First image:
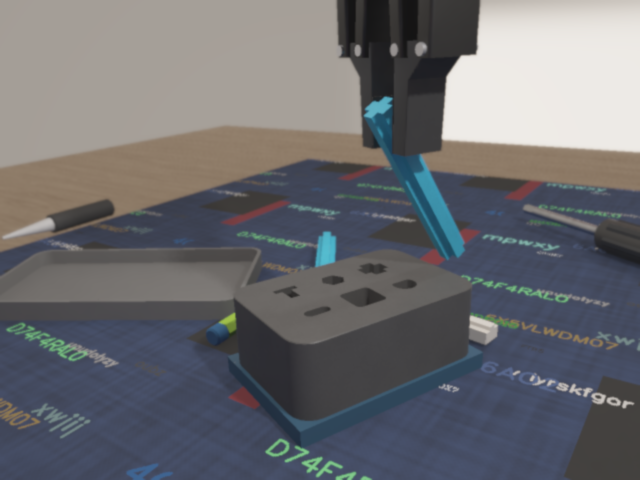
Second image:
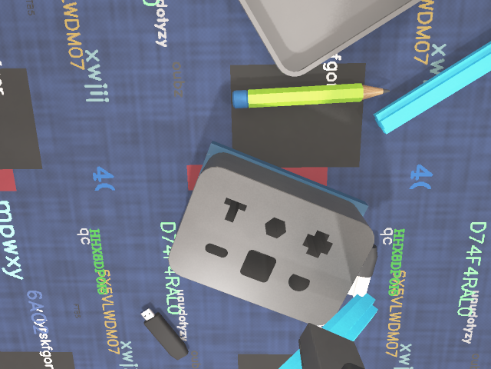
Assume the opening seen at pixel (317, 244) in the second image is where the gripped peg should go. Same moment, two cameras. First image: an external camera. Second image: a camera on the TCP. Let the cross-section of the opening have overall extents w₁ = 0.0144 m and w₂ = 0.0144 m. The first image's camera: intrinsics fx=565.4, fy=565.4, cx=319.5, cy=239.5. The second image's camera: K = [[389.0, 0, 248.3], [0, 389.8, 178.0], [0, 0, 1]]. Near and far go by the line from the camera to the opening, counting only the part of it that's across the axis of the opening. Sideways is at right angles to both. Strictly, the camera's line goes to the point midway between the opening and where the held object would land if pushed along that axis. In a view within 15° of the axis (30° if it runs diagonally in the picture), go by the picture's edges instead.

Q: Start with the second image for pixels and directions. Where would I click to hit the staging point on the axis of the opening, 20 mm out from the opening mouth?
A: [323, 262]
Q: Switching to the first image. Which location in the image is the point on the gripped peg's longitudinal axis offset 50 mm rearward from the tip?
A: [414, 176]
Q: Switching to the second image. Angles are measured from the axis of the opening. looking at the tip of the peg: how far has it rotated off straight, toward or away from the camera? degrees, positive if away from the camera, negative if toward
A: +23°
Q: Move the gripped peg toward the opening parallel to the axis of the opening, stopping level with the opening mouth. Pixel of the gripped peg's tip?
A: [361, 297]
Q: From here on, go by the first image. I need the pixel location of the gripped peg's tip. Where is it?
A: [452, 249]
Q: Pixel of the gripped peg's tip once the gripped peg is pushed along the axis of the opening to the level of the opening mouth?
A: [451, 264]
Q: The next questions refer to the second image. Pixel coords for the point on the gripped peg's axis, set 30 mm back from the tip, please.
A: [345, 326]
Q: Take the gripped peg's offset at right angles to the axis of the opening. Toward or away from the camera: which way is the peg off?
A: Away from the camera
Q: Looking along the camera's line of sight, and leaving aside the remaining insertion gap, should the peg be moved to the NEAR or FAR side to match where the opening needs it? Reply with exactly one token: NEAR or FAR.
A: NEAR
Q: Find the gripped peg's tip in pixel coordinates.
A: [365, 305]
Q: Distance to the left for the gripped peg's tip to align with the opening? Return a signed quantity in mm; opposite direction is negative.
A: +11.6
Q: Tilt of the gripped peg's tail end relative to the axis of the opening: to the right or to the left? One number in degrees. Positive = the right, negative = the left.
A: -25
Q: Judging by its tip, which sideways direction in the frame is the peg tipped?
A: Right
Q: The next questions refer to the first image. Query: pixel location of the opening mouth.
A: [372, 268]
